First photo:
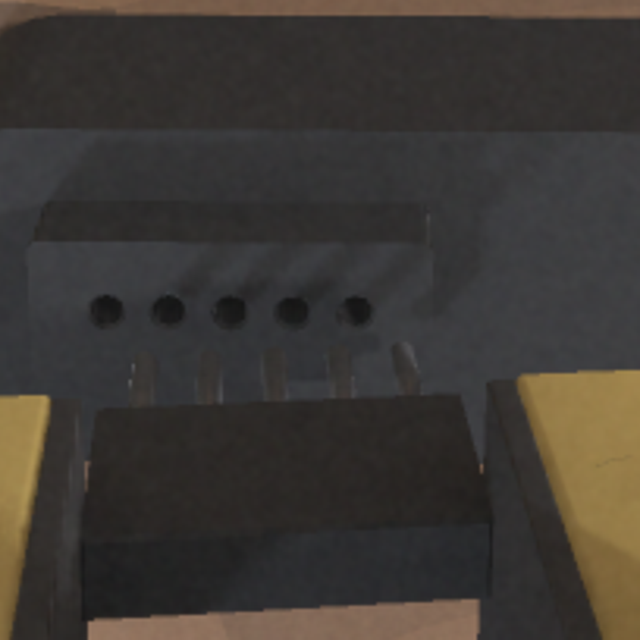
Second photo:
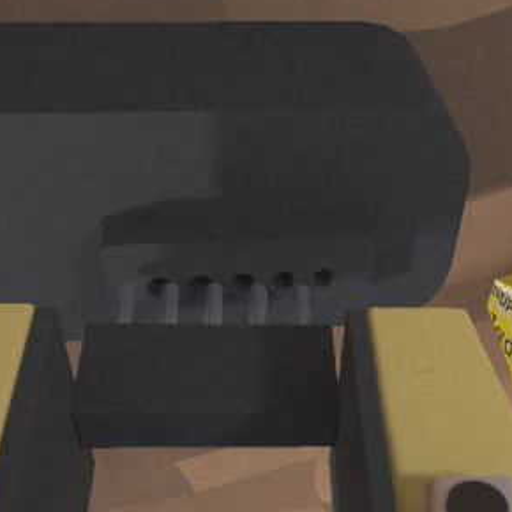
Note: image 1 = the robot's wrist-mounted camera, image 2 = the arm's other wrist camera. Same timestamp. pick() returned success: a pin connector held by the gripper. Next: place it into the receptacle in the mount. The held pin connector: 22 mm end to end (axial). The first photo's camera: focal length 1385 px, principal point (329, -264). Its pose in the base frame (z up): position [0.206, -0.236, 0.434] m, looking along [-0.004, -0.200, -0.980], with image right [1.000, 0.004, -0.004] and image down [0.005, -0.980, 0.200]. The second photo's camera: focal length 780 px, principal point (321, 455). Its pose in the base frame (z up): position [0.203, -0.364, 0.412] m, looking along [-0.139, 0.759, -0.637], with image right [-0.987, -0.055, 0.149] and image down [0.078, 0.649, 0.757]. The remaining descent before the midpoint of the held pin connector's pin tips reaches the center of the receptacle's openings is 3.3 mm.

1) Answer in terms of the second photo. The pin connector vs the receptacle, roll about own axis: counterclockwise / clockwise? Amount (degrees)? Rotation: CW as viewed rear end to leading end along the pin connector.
Clockwise, 1°

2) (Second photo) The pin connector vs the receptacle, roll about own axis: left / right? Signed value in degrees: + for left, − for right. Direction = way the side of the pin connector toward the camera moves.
-1

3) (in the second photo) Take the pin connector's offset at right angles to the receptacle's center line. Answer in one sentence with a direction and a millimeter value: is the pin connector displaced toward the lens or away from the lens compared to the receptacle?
It is displaced 2.0 mm toward the lens.

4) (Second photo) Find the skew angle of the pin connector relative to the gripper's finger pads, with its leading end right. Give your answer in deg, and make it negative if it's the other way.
0

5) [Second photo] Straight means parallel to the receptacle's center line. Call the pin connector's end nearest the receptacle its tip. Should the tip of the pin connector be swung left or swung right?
It should be swung left.

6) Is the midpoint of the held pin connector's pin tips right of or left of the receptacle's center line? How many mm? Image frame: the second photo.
Left, 3.5 mm

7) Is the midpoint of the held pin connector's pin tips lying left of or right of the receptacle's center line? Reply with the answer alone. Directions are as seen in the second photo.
Left
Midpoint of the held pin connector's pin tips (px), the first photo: (274, 358)
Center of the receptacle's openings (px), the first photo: (230, 312)
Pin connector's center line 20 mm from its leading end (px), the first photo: (287, 546)
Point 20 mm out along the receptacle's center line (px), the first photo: (208, 492)
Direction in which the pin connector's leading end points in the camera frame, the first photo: [-0.08, -0.18, 0.98]
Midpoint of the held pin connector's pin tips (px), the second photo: (214, 289)
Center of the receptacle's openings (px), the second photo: (242, 283)
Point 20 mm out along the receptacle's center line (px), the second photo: (258, 398)
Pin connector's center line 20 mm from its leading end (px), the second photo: (209, 414)
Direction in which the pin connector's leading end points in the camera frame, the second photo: [-0.06, -0.78, 0.63]
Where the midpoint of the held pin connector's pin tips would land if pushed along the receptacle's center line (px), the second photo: (212, 273)
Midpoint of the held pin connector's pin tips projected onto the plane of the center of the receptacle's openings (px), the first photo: (275, 332)

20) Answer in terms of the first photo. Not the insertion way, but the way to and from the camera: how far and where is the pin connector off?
1.5 mm too far from the camera

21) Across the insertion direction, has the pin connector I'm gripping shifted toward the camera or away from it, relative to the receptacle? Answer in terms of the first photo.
It has shifted away from the camera.
